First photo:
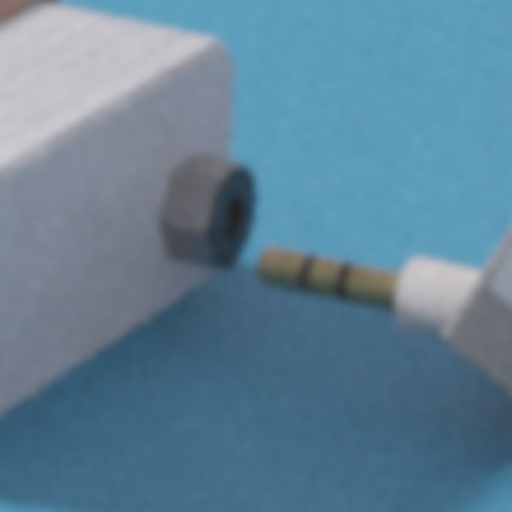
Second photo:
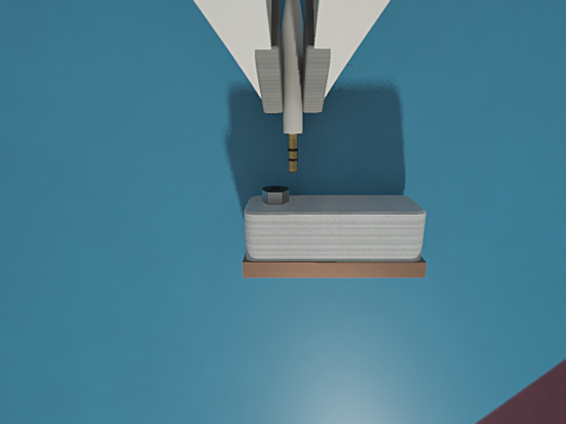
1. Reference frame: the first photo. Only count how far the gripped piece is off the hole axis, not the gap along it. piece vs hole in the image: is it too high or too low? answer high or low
low
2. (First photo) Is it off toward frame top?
No
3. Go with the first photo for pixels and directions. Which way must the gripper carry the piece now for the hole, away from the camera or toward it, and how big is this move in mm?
Away from the camera, 5.5 mm.
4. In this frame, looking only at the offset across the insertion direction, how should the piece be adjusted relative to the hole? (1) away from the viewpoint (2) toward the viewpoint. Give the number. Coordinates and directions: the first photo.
1
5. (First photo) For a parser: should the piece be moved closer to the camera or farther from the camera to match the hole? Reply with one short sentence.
It should be moved farther from the camera.
